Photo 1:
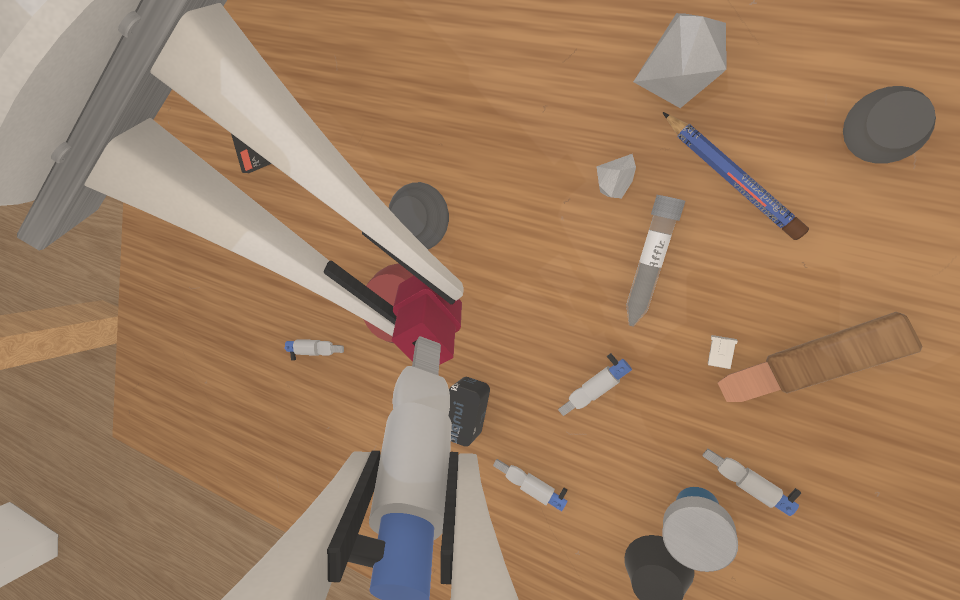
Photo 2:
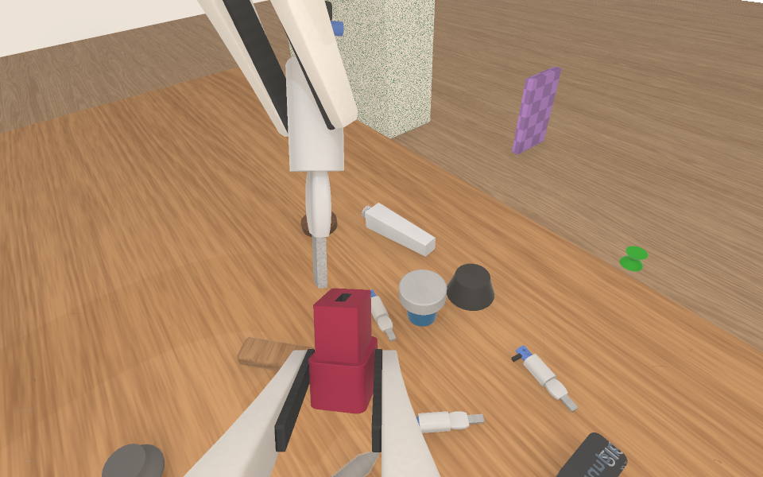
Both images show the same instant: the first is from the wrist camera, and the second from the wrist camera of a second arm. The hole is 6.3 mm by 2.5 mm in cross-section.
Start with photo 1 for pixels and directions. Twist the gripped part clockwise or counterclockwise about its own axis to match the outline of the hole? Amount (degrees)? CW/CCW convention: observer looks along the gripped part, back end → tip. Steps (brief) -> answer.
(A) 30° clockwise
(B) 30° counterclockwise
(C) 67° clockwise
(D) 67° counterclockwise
Across its tip, its midline runs from (418, 338) to (438, 346)
Matched to the hole, that would run from (421, 335) to (434, 349)
So it's rolled about 30° counterclockwise
Answer: A
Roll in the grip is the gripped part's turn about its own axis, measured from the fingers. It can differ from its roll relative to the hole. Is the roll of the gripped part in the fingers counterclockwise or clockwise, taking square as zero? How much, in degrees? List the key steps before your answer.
Across its tip, its midline runs from (418, 338) to (438, 346)
Square in the fingers, that would run from (417, 342) to (438, 342)
So it's rolled about 25° clockwise
Answer: Clockwise, 25°
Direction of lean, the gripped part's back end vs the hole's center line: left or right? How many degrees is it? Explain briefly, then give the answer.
Tip at (428, 342)
50 mm back along its center line: (406, 535)
If it were straight, that would be at (403, 533)
The difference has a component of 3.3 px right
At about 5.92 px/mm, that's 3.3 / 5.92 = 0.6 mm
Its back end leans asin(0.6 / 50) = 1° that way, so its tip points left
Answer: Right, 1°
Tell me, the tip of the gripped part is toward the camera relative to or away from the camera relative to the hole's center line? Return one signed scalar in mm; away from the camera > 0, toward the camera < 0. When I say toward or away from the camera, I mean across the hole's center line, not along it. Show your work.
Photo 1: tip at (428, 342), hole at (422, 348)
Photo 2: tip at (320, 285), hole at (343, 297)
Let g be the gap along the axis, d the offset away from photo 1's camera, and s the offset to the right in photo 1
s ≈ 1.1 mm
In photo 1 it looks -1.7 mm out along the axis: 0.66 g + 0.75 d = -1.7
In photo 2 it looks 3.0 mm out along the axis: 0.95 g + 0.15 d + 0.26 s = 3.0
Solving: g = 3.7 mm, d = -5.6 mm
Answer: -5.6
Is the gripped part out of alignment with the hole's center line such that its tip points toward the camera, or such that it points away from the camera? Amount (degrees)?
Toward, 1°
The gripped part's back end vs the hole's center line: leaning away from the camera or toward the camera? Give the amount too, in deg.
Away, 1°
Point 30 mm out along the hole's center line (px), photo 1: (409, 441)
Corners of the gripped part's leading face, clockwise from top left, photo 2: (314, 282), (322, 282), (326, 287), (318, 288)
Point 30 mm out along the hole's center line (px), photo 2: (339, 167)
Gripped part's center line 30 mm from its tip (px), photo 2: (316, 151)
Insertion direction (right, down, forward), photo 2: [0.02, 0.99, 0.16]
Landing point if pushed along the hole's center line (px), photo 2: (320, 300)
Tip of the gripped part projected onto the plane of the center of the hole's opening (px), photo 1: (429, 333)
